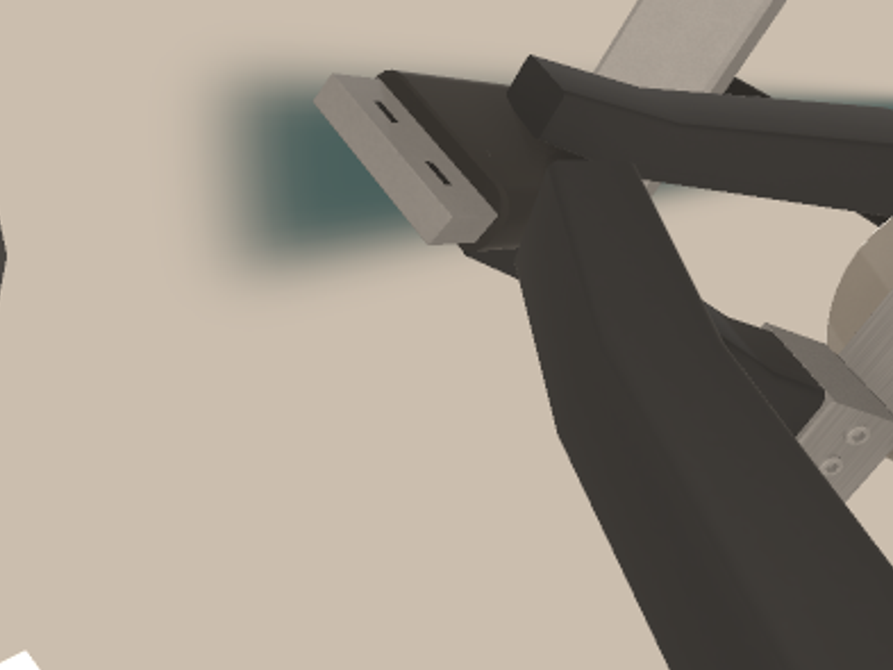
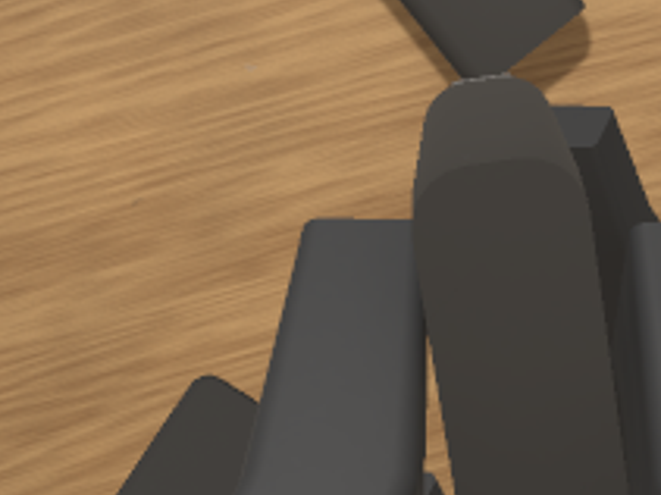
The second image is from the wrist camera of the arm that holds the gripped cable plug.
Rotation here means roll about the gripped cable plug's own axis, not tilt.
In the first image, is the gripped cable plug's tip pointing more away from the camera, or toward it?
Toward
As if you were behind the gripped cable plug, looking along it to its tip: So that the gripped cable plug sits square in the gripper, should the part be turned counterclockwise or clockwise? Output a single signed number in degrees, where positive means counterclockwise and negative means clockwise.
-9.6
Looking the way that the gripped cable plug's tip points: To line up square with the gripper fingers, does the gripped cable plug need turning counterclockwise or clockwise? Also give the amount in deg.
9.6 degrees clockwise
